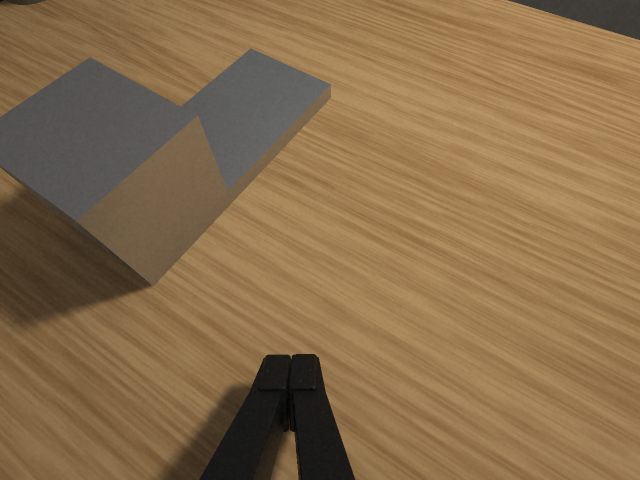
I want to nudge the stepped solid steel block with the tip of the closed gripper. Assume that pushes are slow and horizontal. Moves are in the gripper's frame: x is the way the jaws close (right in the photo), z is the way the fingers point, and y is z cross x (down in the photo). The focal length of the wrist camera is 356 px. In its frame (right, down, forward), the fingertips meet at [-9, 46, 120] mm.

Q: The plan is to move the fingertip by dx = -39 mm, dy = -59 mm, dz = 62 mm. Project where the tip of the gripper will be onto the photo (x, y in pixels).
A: [210, 174]

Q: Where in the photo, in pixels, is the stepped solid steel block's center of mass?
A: [155, 160]

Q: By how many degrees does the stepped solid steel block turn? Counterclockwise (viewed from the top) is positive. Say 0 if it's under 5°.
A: 18
